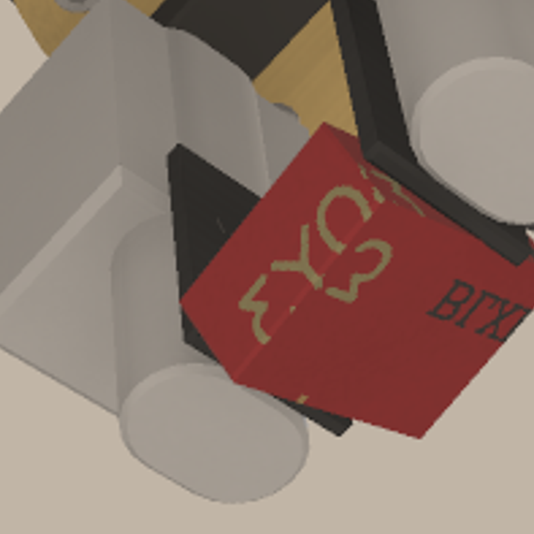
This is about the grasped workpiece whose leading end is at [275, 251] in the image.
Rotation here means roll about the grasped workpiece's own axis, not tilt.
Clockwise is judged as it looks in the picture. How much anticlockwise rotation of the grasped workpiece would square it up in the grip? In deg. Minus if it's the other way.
-7

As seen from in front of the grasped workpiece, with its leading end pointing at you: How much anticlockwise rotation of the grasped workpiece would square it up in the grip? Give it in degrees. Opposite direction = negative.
-7

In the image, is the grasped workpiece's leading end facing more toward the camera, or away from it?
toward

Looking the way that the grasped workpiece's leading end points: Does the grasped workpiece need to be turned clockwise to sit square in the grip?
no
